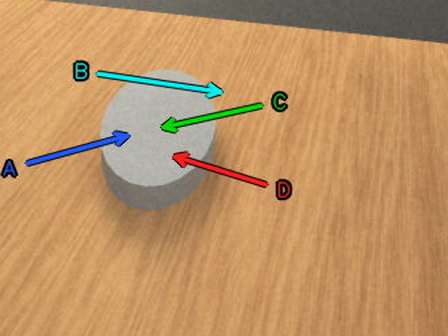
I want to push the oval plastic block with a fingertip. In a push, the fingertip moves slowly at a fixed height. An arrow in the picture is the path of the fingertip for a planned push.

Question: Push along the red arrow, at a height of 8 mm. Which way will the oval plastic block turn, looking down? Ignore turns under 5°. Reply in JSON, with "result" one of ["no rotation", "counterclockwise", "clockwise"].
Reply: {"result": "clockwise"}
